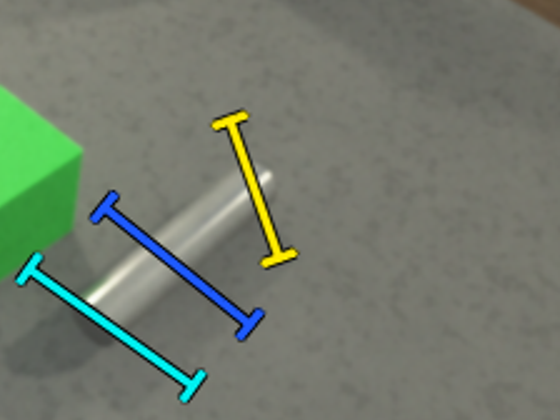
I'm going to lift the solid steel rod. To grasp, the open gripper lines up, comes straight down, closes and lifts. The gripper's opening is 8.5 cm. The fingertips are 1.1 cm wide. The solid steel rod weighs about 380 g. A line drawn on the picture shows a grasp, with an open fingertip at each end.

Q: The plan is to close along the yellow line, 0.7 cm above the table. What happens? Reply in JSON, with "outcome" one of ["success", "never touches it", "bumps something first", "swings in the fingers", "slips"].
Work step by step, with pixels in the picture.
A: Open fingertips: [230, 120] and [279, 257]
Way in: clear.
The fingers overlap it by 1.6 cm from their tips.
They meet a corner or a slope.
That's too steep for friction to hold.
Answer: {"outcome": "slips"}
